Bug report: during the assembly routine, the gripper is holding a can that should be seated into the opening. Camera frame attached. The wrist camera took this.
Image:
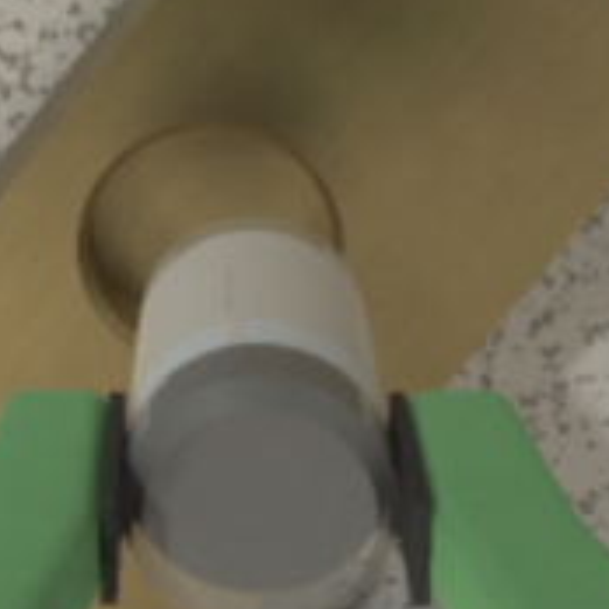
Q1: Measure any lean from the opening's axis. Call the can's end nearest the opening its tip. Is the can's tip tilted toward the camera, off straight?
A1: No.
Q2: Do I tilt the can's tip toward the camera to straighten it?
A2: Yes.
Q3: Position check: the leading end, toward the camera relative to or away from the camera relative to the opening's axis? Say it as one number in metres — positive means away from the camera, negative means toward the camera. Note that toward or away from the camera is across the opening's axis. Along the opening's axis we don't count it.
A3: -0.004
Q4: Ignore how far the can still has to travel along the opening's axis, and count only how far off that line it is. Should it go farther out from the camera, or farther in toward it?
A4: Farther out from the camera, 4 mm.
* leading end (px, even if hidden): (252, 315)
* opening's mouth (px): (210, 249)
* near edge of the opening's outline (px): (204, 131)
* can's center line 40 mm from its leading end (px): (259, 494)
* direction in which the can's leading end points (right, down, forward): [0.02, -0.18, 0.98]
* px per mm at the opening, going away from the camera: 7.7
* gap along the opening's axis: 0.028 m
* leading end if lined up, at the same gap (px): (212, 349)
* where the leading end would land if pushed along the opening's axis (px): (244, 218)
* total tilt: 2°
